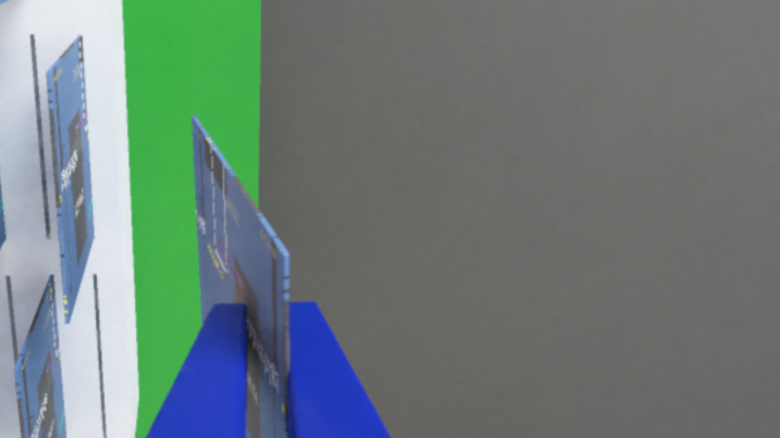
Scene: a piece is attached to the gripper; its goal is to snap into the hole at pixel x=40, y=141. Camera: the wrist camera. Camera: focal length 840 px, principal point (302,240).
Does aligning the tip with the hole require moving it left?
Yes
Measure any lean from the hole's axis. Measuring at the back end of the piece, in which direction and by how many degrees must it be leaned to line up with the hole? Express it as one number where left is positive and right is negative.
+8°
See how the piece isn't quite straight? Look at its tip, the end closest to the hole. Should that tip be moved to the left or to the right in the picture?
Right
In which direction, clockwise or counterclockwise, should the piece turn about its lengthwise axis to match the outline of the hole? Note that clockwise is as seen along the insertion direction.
Clockwise
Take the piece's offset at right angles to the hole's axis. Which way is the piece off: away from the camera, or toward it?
away
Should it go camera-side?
Yes.
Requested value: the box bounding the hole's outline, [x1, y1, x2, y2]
[29, 38, 50, 235]
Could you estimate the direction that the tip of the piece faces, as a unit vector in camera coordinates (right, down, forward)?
[-0.27, -0.36, 0.89]
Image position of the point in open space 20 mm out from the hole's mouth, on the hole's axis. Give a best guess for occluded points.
(26,162)
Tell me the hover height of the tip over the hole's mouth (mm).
25
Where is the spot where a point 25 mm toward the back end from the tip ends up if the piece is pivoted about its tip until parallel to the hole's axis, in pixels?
(199,264)
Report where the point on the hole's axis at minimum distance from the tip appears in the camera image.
(23,168)
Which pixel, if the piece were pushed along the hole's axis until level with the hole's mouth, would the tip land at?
(197,192)
